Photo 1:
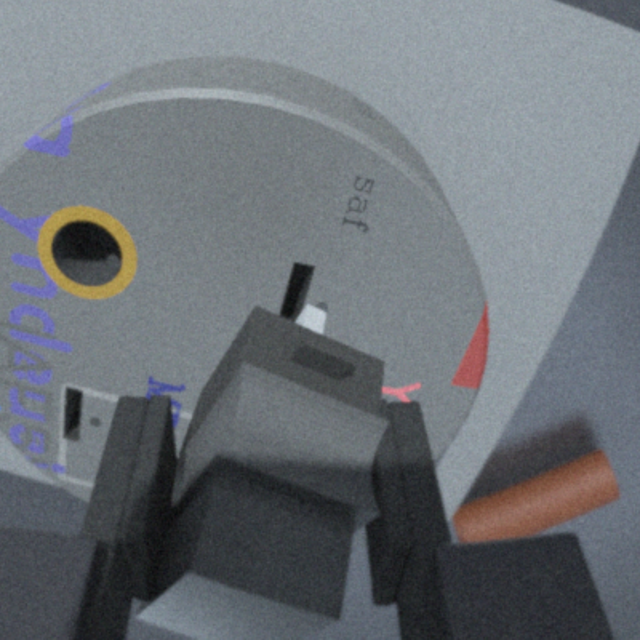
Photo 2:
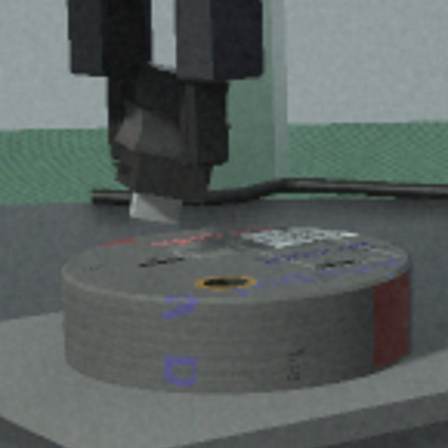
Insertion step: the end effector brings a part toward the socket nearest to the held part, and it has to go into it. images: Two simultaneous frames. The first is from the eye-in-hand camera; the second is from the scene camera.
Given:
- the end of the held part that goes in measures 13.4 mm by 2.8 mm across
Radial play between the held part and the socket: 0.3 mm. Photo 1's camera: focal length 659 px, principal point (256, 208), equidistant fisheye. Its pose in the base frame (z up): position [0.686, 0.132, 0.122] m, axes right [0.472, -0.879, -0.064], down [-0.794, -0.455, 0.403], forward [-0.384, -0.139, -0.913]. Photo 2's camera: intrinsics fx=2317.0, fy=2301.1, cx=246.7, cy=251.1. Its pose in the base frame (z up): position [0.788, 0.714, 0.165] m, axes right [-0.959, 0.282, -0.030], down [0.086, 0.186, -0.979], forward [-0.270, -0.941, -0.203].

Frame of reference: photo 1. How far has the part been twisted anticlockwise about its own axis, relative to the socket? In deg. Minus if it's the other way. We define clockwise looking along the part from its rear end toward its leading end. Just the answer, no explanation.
-12

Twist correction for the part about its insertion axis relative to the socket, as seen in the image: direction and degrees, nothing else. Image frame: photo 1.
counterclockwise 12°
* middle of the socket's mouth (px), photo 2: (161, 262)
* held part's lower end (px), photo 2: (153, 219)
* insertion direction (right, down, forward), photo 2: [0.03, 0.98, 0.20]
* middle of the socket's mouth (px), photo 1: (293, 301)
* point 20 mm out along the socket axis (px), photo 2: (159, 191)
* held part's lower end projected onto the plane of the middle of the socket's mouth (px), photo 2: (154, 263)
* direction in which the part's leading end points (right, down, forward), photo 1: [0.21, -0.58, 0.79]
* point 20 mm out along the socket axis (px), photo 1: (291, 381)

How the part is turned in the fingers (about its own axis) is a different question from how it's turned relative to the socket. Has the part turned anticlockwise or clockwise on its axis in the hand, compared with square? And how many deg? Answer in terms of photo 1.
clockwise, 23 degrees
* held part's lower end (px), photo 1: (296, 335)

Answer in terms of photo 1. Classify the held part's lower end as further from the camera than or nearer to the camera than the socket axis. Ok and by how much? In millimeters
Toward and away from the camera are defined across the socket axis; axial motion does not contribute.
nearer, 2.1 mm

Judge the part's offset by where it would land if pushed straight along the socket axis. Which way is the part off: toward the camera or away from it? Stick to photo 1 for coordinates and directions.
Toward the camera, 2.1 mm.

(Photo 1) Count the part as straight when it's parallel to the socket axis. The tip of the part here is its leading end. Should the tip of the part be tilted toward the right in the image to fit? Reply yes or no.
no

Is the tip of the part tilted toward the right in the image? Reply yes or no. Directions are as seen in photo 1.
yes
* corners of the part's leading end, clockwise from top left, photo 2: (130, 215), (172, 222), (176, 224), (132, 217)
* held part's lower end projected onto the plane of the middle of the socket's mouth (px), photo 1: (297, 290)
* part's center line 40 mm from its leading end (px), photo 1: (231, 605)
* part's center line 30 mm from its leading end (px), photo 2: (176, 114)

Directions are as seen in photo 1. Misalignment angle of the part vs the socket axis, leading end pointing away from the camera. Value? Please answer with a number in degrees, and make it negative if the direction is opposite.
-12

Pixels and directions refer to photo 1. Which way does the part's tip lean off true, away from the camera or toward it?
Toward

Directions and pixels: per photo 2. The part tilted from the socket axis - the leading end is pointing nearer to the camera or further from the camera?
nearer

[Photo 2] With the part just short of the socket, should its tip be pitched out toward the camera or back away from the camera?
Back away from the camera

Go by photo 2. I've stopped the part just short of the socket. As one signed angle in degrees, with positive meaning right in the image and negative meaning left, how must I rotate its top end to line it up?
-15°

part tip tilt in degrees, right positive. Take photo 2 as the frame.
-15
